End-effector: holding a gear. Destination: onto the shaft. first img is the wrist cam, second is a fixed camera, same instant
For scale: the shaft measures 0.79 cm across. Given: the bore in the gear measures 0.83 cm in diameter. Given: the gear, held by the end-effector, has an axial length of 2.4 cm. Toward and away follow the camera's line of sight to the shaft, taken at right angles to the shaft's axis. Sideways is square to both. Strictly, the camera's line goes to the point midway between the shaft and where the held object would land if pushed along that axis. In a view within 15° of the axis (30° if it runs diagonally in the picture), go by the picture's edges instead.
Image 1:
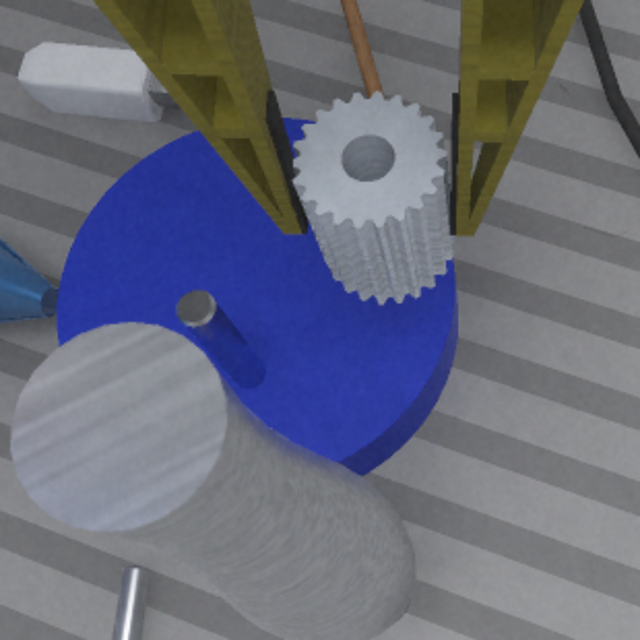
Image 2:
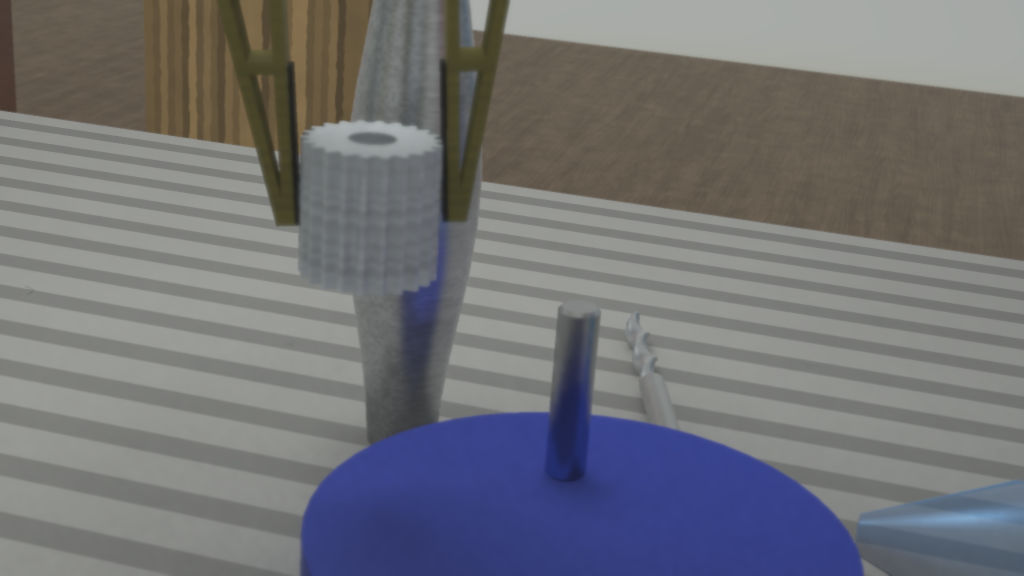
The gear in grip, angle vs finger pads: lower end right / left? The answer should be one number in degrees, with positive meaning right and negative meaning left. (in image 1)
4
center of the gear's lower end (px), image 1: (389, 244)
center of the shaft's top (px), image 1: (194, 306)
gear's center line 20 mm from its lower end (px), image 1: (372, 174)
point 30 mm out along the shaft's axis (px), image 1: (119, 214)
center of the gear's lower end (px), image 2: (367, 271)
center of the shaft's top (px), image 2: (579, 306)
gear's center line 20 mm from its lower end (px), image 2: (371, 160)
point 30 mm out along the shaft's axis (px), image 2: (594, 147)
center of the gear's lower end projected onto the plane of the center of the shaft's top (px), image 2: (366, 315)
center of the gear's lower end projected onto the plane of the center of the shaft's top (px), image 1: (395, 267)
